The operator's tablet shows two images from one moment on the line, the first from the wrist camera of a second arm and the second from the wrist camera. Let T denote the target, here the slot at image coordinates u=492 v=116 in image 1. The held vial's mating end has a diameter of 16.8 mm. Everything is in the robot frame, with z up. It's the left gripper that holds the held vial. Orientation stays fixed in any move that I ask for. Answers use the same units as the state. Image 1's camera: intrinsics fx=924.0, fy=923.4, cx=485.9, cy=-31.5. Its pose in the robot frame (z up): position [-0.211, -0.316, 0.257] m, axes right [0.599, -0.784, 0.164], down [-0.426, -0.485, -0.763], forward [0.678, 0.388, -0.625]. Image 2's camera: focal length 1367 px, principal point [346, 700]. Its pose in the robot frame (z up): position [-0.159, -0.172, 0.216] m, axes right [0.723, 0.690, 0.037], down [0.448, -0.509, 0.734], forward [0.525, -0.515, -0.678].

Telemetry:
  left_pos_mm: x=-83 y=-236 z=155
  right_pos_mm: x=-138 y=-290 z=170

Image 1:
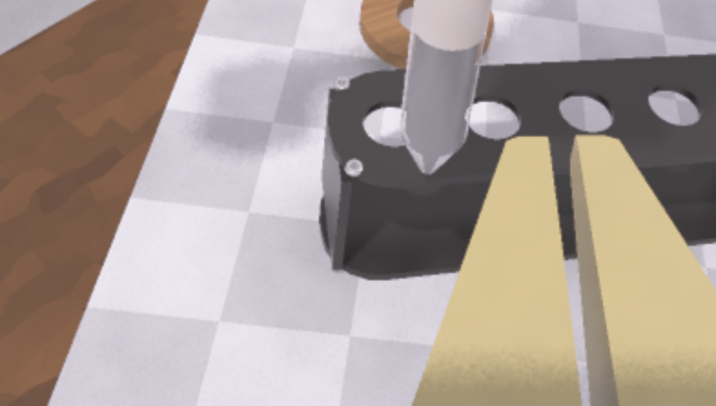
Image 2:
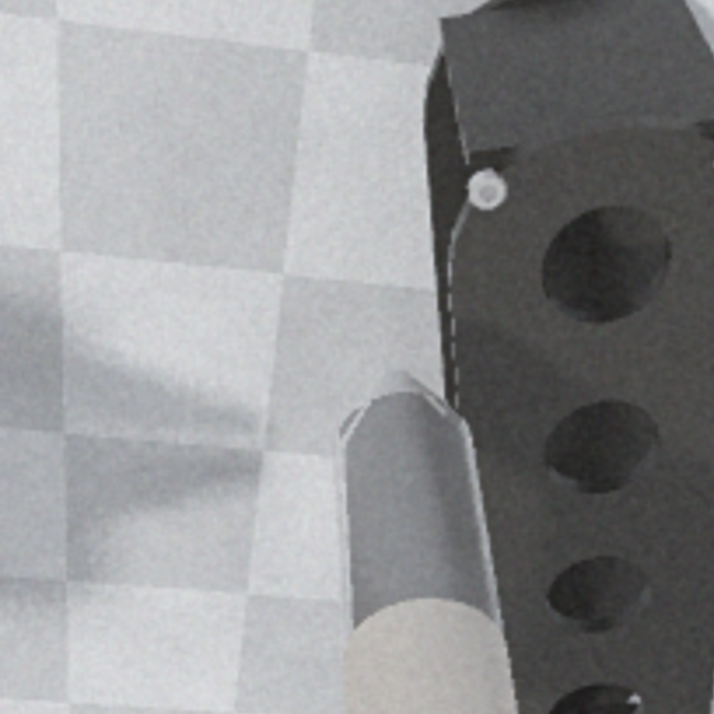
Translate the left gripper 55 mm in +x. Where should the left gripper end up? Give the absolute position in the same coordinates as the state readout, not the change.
x=-28 y=-236 z=155
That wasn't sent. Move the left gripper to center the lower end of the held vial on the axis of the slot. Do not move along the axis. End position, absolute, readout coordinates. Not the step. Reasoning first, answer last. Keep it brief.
Now at x=-83 y=-236 z=155
Move by x=40 y=5 z=0
x: -83 + 40 = -43
y: -236 + 5 = -231
z: 155 + 0 = 155
Answer: x=-43 y=-231 z=155
